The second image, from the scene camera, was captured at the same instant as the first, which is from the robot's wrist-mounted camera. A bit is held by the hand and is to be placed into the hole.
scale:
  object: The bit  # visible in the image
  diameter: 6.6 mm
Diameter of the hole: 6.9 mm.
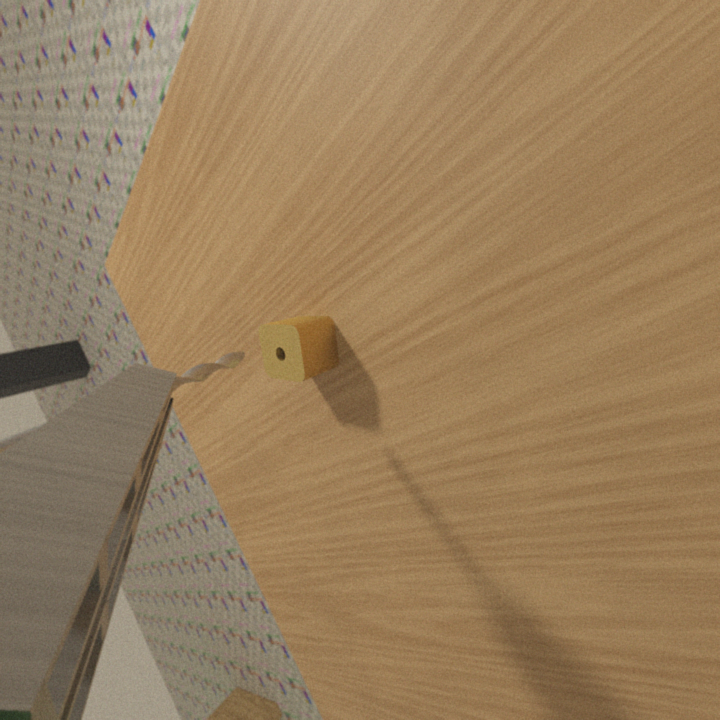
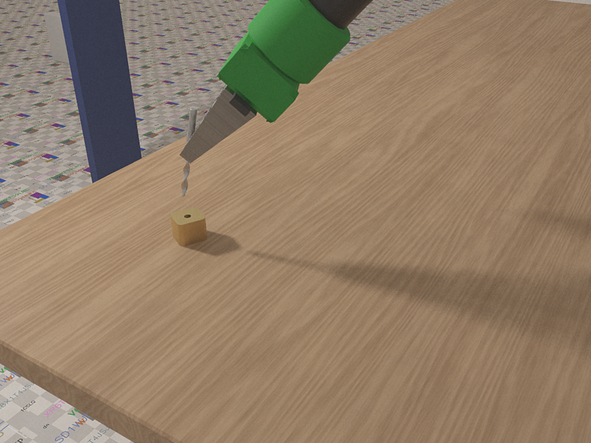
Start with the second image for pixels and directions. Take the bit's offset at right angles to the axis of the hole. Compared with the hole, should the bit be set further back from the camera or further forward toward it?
Further forward
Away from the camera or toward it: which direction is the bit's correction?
Toward the camera.
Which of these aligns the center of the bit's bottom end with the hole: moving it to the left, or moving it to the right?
right
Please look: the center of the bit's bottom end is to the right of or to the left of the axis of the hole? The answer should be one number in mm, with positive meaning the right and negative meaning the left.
-2.0
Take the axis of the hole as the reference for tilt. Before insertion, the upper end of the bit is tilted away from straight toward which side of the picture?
Right
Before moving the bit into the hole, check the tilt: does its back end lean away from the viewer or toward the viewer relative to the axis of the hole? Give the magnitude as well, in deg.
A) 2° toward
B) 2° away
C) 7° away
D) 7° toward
B
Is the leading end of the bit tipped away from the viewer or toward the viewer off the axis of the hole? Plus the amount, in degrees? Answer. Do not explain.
2° toward
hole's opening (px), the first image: (280, 354)
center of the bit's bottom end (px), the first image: (241, 356)
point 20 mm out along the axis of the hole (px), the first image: (245, 365)
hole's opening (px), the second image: (187, 216)
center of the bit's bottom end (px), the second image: (183, 195)
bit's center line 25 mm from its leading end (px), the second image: (186, 171)
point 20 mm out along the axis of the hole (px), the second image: (185, 198)
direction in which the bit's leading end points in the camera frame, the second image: [-0.19, 0.88, 0.43]
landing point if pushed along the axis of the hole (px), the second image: (185, 214)
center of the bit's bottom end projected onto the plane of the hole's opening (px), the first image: (278, 345)
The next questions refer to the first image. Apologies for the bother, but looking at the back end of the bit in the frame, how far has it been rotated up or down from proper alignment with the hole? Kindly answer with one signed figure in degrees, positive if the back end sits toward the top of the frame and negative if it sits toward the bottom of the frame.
-4°
